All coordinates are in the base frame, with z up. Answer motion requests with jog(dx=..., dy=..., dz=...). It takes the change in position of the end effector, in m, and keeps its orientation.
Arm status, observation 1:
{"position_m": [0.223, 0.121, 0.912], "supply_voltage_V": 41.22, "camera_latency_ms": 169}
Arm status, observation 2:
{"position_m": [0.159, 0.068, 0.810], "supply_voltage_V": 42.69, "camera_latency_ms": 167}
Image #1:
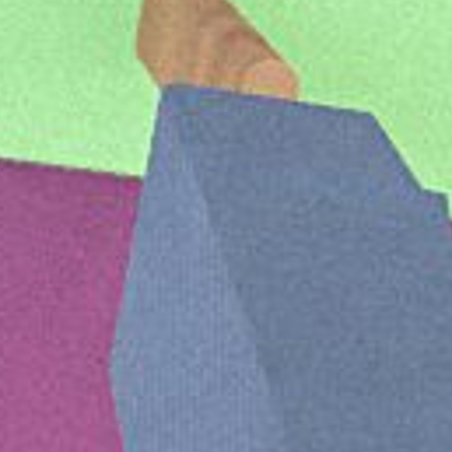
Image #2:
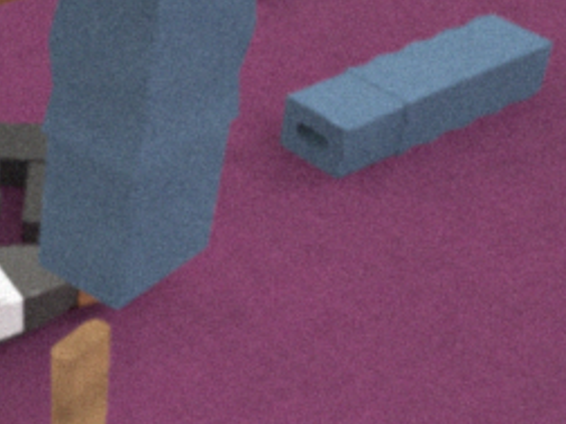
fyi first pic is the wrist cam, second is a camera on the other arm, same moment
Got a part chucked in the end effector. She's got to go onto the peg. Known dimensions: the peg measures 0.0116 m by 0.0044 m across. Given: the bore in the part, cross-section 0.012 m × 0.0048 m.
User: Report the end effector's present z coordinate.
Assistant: 0.810 m
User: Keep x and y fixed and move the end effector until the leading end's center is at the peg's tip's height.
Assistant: jog(dx=0.000, dy=0.000, dz=-0.015)
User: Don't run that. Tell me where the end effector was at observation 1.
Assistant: [0.223, 0.121, 0.912]
